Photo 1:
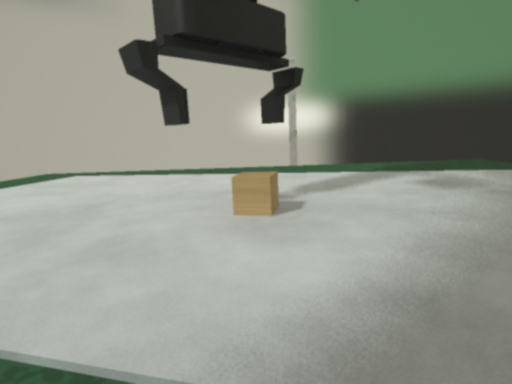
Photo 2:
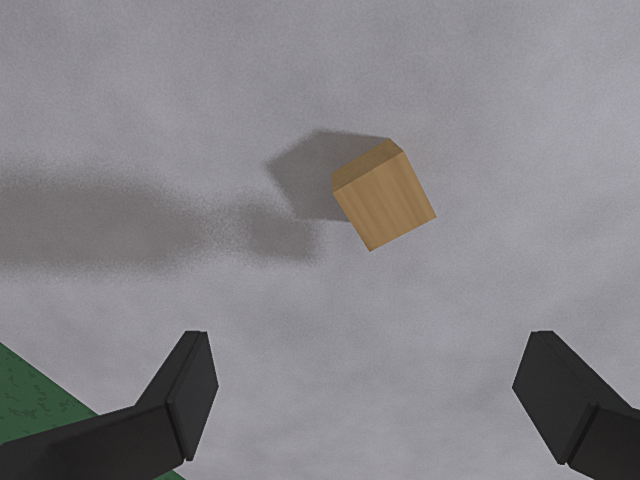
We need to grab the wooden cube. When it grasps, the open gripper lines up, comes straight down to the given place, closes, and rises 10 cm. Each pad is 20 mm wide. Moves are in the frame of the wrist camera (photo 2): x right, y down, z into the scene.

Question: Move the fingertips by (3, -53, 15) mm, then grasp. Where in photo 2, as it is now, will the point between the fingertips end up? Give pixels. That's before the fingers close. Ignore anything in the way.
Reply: (369, 175)

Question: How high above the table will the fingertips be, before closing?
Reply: 21 mm

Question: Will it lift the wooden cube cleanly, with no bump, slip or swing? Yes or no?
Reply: Yes
